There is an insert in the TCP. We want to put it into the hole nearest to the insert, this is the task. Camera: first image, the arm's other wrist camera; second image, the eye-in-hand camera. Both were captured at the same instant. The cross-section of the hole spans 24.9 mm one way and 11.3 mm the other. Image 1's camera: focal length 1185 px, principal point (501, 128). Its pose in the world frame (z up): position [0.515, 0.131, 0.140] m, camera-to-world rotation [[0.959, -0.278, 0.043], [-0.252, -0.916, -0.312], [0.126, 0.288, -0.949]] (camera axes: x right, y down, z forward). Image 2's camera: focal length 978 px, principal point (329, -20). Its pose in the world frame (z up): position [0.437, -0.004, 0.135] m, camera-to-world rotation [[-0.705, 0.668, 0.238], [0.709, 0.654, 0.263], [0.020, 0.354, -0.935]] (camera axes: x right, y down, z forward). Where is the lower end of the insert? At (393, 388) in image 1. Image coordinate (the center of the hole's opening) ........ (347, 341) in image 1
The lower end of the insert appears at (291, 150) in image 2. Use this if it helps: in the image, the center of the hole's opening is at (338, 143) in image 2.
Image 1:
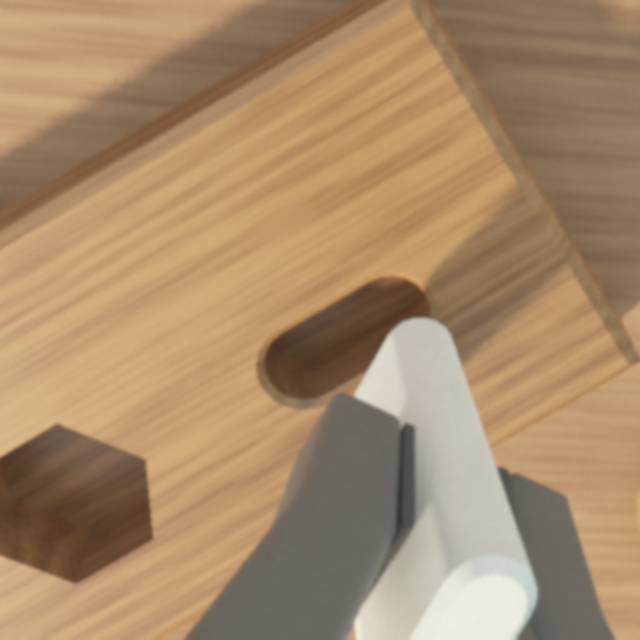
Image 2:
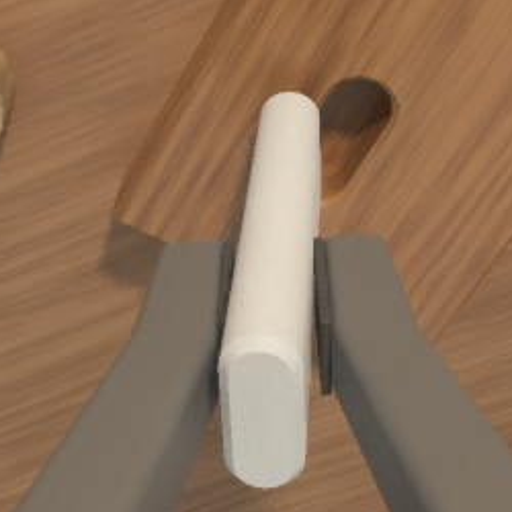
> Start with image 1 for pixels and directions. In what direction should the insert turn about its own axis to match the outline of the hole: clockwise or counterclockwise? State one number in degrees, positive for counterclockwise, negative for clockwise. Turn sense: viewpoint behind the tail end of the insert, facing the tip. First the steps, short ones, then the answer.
Across its tip, its midline runs from (370, 378) to (415, 397)
Matched to the hole, that would run from (379, 369) to (406, 406)
So it's rolled about 30° counterclockwise
So: -30
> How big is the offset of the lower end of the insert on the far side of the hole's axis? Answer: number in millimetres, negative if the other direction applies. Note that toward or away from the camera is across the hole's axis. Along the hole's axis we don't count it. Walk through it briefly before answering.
Image 1: tip at (393, 388), hole at (347, 341)
Image 2: tip at (291, 150), hole at (338, 143)
Let g be the gap along the axis, d the offset away from image 1's camera, and s the offset to the right in image 1
s ≈ 5.9 mm
In image 1 it looks 6.4 mm out along the axis: 0.45 g + 0.89 d - 0.04 s = 6.4
In image 2 it looks 0.6 mm out along the axis: 0.5 g - 0.76 d + 0.4 s = 0.6
Solving: g = 4.4 mm, d = 5.2 mm
So: 5.2
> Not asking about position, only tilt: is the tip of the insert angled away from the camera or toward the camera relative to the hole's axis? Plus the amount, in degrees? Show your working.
If it were straight, the insert would be seen about 29° from end-on
It's seen about 28° from end-on
Its tail end leans 29 - 28 = 1° toward the camera, so its tip points away from the camera
So: 1° away
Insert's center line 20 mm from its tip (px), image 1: (410, 467)
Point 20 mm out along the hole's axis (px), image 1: (348, 417)
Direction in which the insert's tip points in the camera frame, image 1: [-0.19, -0.27, 0.95]
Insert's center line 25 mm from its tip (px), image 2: (280, 250)
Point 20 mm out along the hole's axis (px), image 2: (342, 212)
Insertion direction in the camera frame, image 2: [-0.02, -0.35, 0.93]
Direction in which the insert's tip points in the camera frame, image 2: [0.02, -0.40, 0.92]
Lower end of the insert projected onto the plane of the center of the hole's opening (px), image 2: (291, 136)
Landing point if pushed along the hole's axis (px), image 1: (392, 372)
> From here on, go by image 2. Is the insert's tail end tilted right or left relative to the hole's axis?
Left
